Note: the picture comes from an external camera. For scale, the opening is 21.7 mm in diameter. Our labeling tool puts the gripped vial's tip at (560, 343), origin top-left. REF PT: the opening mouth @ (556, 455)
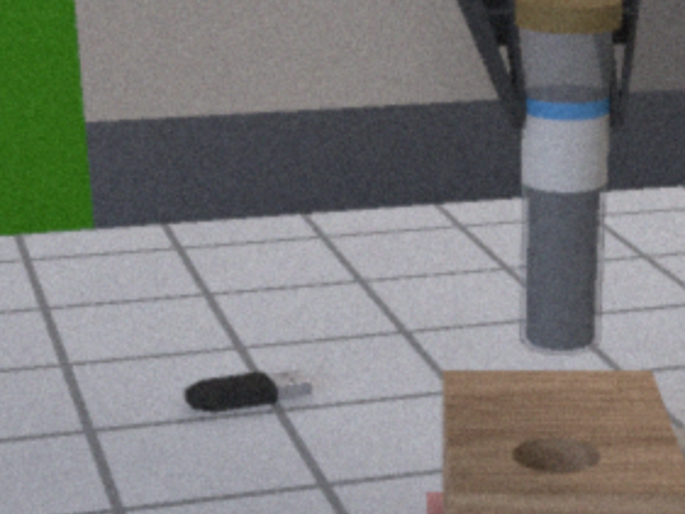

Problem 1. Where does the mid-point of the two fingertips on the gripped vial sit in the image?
(569, 119)
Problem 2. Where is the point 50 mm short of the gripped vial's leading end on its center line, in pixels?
(565, 134)
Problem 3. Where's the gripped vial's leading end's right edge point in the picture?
(596, 344)
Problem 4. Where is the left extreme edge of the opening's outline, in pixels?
(512, 453)
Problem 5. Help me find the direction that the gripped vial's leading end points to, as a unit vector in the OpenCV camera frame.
[-0.02, 0.89, 0.45]
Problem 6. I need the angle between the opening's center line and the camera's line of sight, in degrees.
66 degrees
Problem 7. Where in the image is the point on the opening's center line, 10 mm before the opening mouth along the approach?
(557, 417)
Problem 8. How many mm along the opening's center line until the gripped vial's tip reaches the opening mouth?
28.9 mm
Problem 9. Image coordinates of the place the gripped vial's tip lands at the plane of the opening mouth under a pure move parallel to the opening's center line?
(555, 453)
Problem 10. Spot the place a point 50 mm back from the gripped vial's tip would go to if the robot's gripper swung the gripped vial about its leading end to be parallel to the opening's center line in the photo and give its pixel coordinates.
(567, 134)
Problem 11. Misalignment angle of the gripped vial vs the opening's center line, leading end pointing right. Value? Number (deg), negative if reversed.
1
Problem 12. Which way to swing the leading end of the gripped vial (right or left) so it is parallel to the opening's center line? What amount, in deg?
left, 1 degree
